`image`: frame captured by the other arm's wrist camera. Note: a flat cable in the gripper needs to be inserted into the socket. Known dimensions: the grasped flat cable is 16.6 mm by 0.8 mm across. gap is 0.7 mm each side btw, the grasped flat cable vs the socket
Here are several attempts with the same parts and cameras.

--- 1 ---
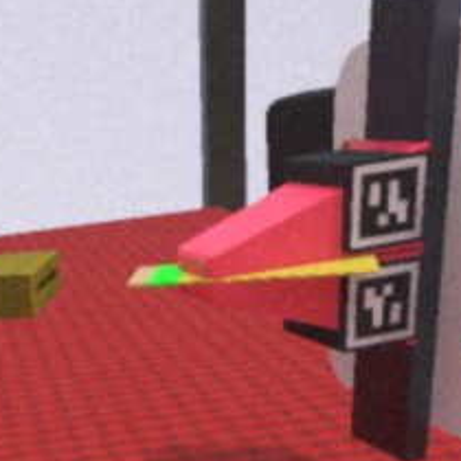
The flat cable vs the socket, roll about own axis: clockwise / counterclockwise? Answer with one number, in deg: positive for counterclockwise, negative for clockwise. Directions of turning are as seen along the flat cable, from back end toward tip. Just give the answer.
0.0
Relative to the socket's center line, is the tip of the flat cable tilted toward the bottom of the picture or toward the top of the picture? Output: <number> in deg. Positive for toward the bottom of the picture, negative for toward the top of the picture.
0.0
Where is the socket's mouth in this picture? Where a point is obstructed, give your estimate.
(47, 282)
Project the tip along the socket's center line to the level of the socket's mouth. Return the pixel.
(47, 282)

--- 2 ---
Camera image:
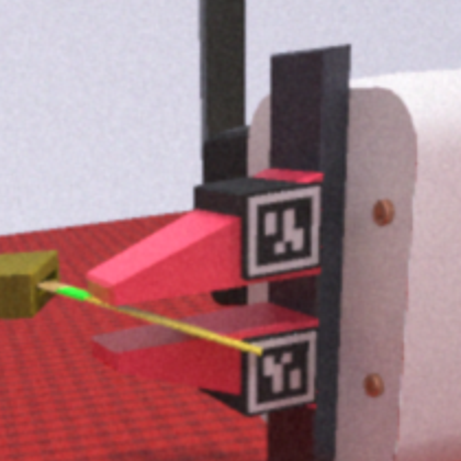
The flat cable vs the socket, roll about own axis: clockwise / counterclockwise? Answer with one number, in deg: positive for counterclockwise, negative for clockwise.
-12.2
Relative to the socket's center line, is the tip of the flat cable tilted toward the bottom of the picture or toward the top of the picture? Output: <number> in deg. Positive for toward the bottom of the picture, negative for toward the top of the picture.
-19.8
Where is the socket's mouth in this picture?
(47, 282)
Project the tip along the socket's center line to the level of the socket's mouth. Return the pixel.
(44, 284)

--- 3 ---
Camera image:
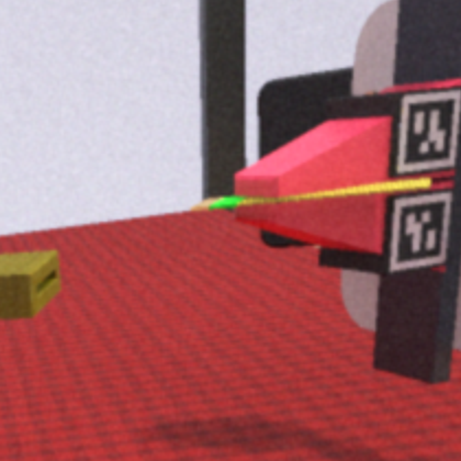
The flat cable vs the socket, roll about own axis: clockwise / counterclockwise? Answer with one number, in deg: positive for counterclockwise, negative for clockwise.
-2.7
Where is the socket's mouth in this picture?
(47, 282)
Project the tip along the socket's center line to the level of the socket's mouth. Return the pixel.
(70, 216)

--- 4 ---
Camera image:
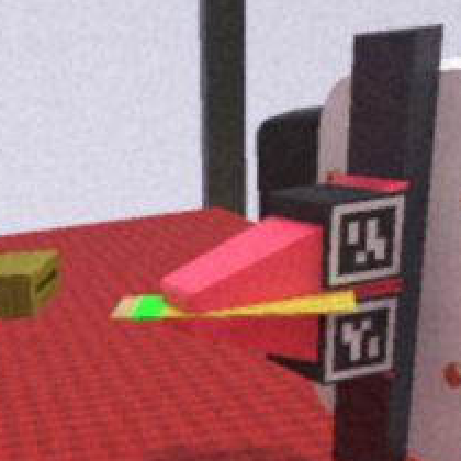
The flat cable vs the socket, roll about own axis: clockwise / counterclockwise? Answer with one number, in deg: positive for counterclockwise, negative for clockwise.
0.8
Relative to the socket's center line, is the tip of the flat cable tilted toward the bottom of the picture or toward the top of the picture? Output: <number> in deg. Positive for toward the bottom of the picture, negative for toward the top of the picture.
-0.7
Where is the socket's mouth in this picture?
(47, 282)
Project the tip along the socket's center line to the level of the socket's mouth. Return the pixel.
(49, 312)

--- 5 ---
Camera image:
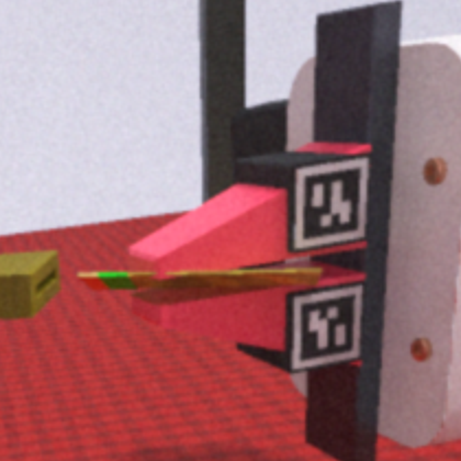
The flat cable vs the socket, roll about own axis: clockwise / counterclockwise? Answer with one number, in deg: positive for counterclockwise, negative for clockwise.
-22.3
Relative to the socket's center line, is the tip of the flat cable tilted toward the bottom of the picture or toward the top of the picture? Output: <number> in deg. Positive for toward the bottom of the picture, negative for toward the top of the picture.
-2.3
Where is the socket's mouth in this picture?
(47, 282)
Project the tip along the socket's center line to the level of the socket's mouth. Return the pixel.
(47, 284)

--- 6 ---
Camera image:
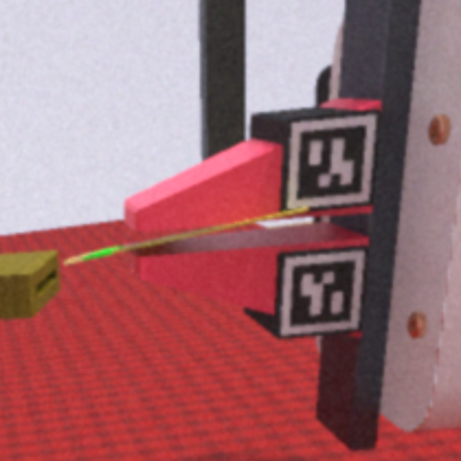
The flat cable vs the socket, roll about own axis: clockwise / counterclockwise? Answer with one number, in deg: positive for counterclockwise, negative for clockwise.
-6.5
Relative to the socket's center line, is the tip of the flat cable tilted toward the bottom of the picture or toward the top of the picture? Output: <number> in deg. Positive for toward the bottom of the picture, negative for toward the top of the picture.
8.0
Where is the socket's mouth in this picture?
(47, 282)
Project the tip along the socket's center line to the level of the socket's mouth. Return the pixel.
(45, 261)

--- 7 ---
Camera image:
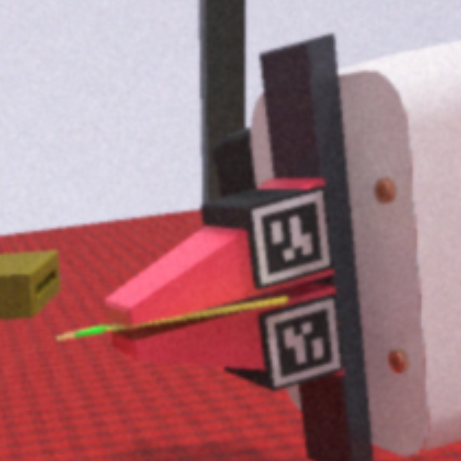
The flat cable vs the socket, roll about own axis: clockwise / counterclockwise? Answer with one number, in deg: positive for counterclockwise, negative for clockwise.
-10.7
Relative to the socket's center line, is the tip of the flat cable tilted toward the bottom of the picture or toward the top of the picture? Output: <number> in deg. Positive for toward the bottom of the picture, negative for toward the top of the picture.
6.6
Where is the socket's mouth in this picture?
(47, 282)
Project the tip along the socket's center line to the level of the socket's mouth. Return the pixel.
(55, 335)
